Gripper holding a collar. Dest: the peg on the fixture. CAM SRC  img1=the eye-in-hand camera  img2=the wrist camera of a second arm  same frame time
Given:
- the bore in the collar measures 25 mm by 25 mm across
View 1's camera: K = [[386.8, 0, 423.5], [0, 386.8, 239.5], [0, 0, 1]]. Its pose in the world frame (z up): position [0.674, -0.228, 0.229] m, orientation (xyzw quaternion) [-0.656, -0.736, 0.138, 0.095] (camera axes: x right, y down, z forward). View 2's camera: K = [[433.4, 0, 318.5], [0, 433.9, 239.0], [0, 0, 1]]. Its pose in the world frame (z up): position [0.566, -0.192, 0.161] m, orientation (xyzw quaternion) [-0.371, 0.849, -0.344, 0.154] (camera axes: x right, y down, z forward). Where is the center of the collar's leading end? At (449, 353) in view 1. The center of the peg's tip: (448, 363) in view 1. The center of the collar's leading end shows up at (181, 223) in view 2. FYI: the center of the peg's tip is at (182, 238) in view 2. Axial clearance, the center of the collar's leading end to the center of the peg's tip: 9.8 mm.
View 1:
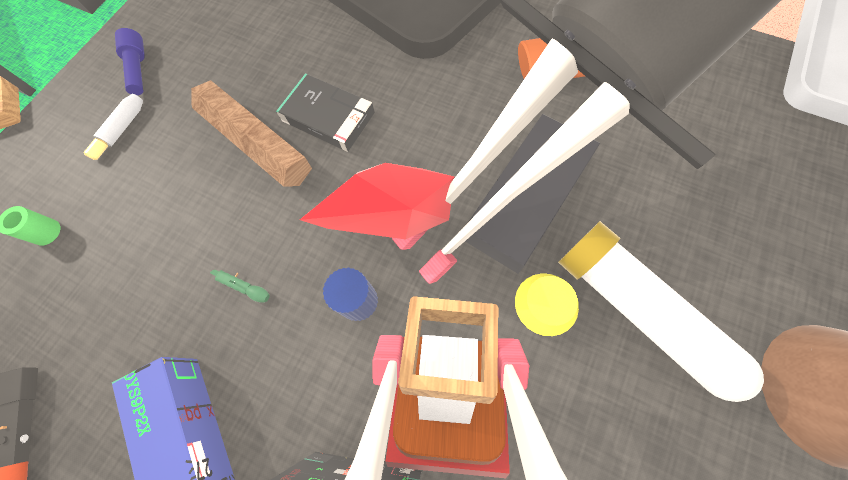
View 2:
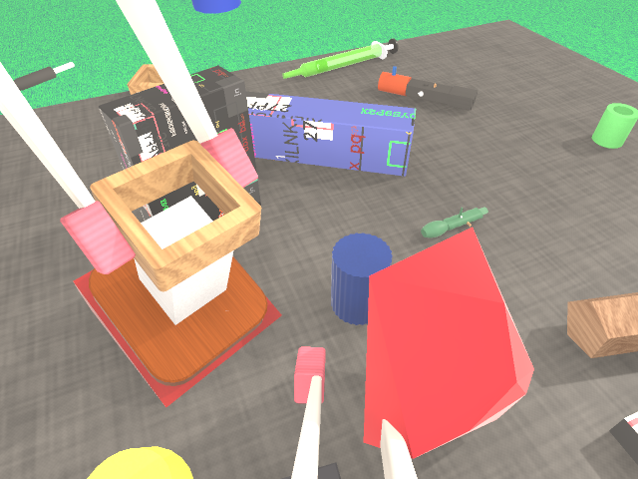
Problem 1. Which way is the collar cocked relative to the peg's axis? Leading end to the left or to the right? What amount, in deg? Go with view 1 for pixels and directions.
0°

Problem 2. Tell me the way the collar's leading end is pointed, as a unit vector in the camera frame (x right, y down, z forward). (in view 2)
[-0.16, 0.57, 0.81]

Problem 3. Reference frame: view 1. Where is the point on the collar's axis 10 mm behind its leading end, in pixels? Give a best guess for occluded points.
(450, 345)

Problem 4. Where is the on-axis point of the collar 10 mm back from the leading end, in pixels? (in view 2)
(178, 202)

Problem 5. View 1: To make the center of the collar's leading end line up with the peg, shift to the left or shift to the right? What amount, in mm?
0 mm

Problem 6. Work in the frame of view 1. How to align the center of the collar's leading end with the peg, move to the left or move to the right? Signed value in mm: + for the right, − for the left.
0

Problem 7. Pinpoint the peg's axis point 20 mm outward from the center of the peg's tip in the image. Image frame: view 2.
(180, 205)

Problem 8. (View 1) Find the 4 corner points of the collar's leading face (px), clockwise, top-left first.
(412, 308), (494, 316), (492, 404), (400, 393)

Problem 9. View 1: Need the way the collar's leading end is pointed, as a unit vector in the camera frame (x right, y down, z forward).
[0.03, 0.54, 0.84]

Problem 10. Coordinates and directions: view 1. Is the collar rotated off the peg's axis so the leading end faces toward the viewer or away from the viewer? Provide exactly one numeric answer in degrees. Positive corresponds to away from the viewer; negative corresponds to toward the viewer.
+8

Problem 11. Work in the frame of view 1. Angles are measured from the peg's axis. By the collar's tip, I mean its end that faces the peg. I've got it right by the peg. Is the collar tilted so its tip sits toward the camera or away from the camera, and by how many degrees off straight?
Tip away from the camera, 8°

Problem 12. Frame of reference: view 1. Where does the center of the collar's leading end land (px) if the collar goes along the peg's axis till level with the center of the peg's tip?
(448, 363)

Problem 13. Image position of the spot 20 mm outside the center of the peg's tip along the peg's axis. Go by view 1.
(450, 341)

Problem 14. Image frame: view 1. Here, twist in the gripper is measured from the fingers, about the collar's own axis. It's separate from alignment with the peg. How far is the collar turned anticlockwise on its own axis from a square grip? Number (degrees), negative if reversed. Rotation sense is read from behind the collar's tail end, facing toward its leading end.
-5

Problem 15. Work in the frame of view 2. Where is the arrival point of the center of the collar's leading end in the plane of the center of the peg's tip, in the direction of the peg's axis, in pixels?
(182, 238)
